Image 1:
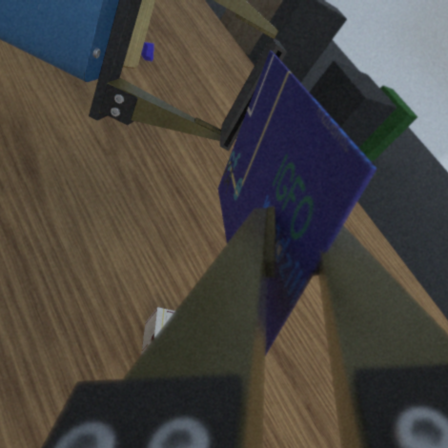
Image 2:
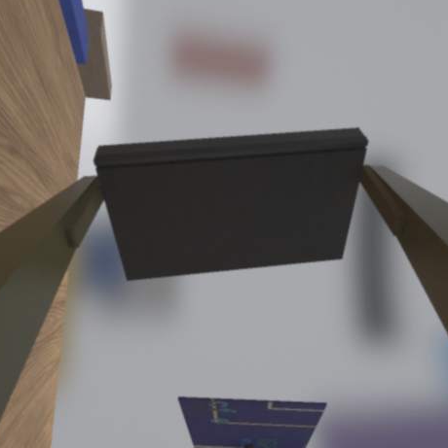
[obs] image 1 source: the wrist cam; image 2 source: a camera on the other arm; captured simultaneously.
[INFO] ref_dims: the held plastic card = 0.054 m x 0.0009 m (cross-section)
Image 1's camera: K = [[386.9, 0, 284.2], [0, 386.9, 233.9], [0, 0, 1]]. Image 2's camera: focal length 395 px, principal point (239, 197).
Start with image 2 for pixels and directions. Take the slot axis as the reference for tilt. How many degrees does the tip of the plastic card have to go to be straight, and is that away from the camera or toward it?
7°, away from the camera

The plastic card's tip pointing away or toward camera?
toward

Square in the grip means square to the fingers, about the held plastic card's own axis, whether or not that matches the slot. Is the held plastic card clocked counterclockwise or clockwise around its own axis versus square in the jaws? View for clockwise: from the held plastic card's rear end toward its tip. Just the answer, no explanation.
Clockwise

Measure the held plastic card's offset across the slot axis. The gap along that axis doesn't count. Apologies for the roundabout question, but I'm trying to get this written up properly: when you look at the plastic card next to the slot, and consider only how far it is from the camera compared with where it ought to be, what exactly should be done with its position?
Move it farther from the camera

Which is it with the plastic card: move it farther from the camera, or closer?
Move it farther from the camera, 7.7 mm.

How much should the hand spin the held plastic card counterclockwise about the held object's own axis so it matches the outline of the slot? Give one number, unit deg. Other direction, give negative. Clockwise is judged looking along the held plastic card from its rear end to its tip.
-9
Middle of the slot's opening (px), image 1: (251, 101)
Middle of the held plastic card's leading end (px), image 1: (242, 125)
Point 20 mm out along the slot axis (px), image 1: (252, 112)
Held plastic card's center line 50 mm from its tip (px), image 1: (267, 195)
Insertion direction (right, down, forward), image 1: [-0.10, -0.54, 0.83]
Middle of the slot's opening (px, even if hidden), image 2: (236, 262)
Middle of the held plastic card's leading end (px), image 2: (252, 400)
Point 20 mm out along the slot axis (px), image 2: (237, 306)
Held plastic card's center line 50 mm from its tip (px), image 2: (249, 437)
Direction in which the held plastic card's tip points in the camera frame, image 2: [0.00, -0.70, -0.71]
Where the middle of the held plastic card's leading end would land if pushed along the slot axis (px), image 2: (254, 284)
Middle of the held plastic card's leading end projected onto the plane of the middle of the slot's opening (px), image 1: (240, 85)
